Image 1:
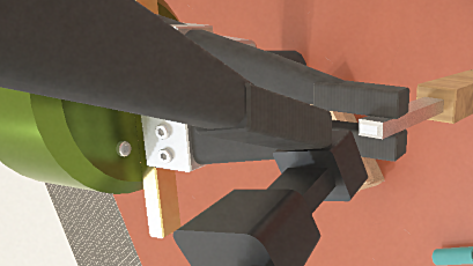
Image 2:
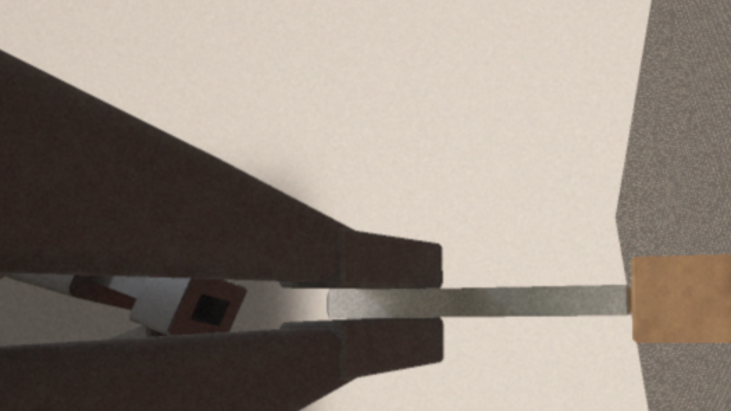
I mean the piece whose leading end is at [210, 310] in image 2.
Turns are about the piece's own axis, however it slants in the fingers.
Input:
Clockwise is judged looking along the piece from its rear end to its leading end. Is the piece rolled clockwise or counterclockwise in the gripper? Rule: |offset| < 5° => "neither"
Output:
neither
